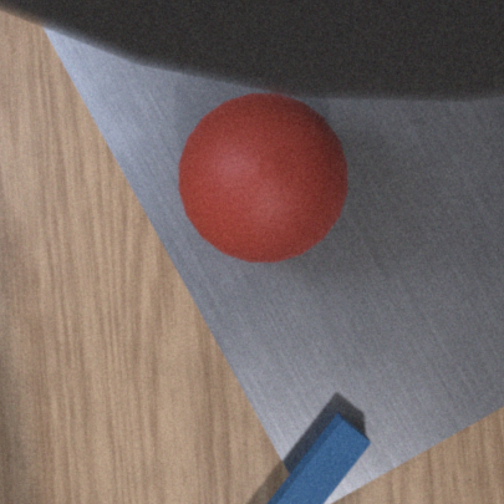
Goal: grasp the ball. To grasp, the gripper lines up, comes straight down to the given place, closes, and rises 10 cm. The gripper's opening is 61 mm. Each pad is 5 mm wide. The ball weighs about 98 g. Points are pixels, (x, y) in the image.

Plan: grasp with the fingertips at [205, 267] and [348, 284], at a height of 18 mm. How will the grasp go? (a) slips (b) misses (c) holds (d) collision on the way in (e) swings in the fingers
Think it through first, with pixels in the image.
Way in: clear.
Between the pads: nothing. They close 2 mm to the side of it.
Answer: b
